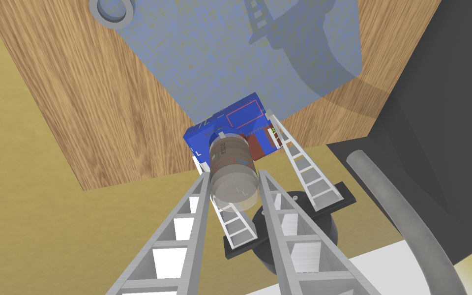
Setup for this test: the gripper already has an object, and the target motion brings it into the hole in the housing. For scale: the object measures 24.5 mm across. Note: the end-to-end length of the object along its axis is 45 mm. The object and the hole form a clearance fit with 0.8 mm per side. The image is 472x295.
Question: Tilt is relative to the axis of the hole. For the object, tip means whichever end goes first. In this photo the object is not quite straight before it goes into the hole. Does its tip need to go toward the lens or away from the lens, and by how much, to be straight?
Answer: Away from the lens, 10.1°
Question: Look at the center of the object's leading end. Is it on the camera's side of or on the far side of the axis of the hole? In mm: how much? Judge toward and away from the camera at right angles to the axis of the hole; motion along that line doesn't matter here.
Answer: camera's side, 0.9 mm
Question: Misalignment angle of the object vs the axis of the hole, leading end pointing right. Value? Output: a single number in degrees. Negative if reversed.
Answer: -4.6
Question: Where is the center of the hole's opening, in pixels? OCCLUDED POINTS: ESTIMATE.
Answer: (228, 145)
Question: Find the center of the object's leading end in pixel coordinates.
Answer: (229, 149)
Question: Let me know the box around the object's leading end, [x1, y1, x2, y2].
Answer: [212, 134, 245, 162]
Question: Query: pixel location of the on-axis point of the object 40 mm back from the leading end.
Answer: (235, 189)
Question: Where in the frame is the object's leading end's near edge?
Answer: (229, 134)
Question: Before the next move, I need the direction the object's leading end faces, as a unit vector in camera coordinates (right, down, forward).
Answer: [-0.10, -0.49, 0.86]
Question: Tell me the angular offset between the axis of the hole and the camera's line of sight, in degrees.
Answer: 19.1 degrees
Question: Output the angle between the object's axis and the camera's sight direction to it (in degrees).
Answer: 30.3 degrees
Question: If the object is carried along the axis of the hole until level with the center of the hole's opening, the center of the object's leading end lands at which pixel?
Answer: (229, 144)
